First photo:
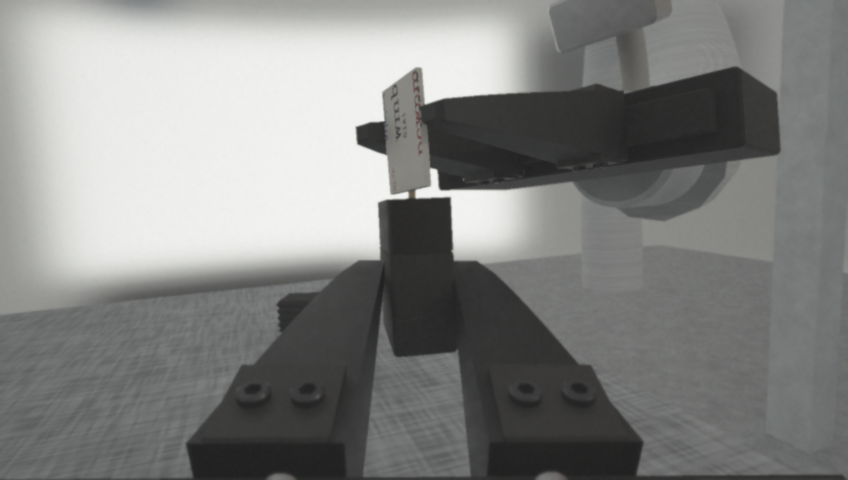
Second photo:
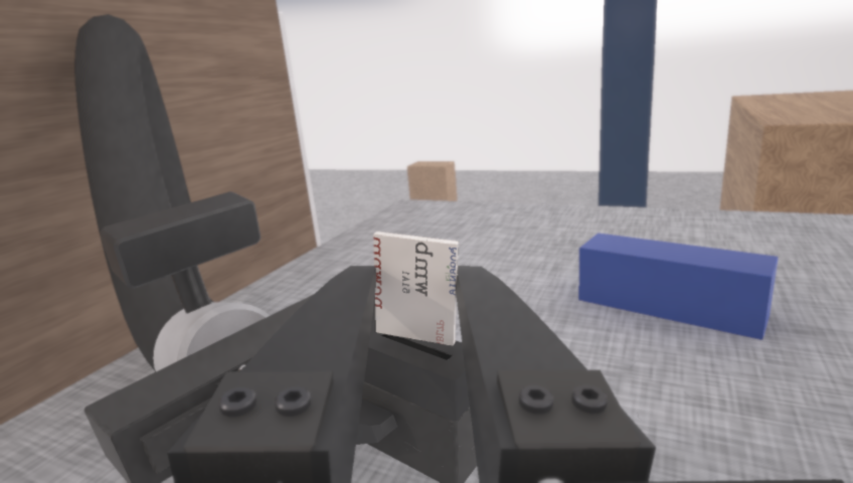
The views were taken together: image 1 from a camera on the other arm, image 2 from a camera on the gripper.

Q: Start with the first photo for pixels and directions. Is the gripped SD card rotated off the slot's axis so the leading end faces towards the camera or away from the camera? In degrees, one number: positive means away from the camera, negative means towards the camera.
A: -1.9
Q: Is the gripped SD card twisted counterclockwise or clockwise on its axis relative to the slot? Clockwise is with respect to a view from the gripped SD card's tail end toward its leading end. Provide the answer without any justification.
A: Counterclockwise
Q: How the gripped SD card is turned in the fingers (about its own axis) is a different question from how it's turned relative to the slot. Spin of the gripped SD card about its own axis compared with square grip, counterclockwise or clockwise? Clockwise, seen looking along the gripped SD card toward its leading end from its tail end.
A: Clockwise
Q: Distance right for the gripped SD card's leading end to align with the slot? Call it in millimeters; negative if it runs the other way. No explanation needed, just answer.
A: 0.1
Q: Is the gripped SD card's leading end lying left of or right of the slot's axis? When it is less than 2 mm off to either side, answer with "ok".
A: ok
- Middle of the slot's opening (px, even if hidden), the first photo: (410, 199)
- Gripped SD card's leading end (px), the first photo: (409, 191)
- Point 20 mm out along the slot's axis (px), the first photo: (407, 129)
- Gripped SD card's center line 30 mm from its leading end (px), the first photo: (401, 87)
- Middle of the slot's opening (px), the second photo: (415, 344)
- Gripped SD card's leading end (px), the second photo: (415, 337)
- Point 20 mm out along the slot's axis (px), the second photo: (411, 285)
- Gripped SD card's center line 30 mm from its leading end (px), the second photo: (415, 244)
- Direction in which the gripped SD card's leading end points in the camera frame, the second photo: [-0.01, 0.93, 0.36]
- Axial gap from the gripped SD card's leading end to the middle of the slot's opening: 2.5 mm
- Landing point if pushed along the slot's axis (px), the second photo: (415, 344)
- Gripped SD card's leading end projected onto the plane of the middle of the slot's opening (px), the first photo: (409, 199)
